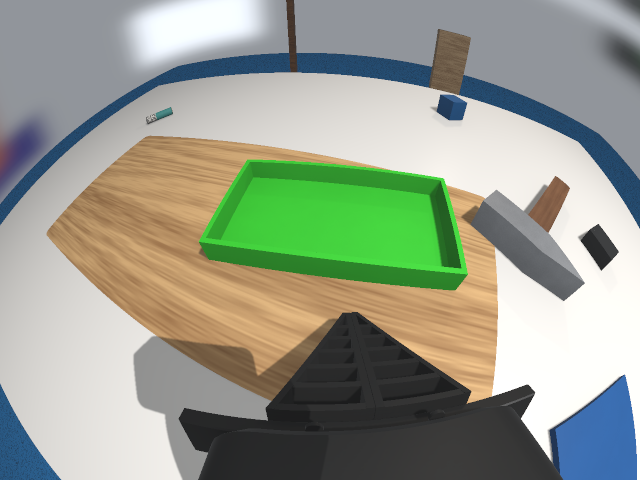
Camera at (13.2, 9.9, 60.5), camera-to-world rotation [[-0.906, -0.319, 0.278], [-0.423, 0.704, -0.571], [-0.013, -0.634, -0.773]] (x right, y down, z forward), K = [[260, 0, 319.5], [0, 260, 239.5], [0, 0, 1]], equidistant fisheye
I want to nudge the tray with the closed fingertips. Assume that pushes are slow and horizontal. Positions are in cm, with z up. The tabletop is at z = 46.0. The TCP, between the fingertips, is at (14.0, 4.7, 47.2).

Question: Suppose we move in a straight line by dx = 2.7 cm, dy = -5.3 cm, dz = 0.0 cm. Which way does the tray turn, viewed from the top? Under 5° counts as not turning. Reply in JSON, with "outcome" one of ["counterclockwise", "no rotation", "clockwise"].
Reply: {"outcome": "no rotation"}
